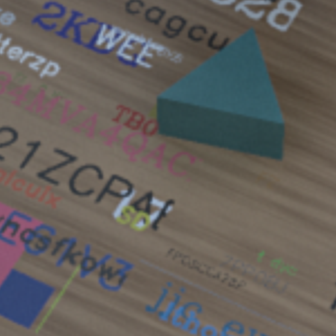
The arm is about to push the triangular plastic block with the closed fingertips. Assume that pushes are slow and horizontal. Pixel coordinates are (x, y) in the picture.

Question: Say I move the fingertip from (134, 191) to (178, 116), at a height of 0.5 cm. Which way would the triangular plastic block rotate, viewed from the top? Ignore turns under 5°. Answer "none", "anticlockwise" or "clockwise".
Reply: clockwise
